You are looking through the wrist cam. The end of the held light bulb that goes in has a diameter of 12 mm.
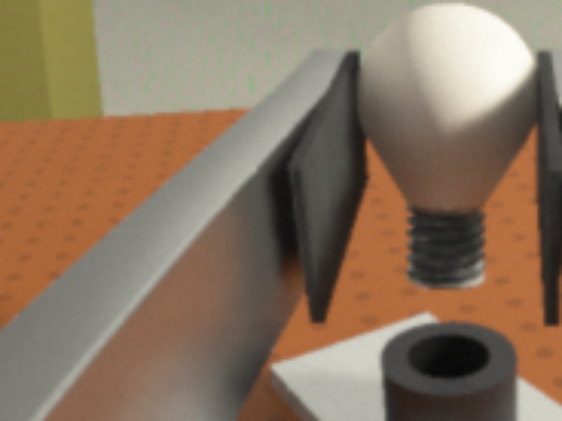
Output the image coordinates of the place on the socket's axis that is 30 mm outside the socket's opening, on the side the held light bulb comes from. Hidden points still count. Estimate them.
(443, 176)
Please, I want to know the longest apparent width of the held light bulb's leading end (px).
78 px
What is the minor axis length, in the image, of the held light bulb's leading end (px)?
23 px
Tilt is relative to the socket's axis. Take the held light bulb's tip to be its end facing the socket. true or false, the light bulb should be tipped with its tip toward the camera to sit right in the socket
false
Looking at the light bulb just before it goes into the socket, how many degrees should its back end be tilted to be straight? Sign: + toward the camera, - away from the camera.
+11°
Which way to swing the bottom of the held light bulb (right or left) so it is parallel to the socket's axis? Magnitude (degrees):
right, 2°
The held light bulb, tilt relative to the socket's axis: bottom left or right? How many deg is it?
left, 2°
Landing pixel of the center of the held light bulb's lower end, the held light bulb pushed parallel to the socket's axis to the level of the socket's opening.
(448, 355)
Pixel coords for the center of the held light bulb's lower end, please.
(445, 279)
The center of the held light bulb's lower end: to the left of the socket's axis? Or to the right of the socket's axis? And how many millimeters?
0.0 mm
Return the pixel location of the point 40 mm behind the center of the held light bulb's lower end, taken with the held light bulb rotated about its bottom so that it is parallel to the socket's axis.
(441, 11)
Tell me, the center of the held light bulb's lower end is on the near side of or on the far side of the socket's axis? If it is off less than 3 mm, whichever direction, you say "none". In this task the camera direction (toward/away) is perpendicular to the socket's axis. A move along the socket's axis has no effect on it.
none
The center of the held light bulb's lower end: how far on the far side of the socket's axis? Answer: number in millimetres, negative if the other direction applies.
+0.2
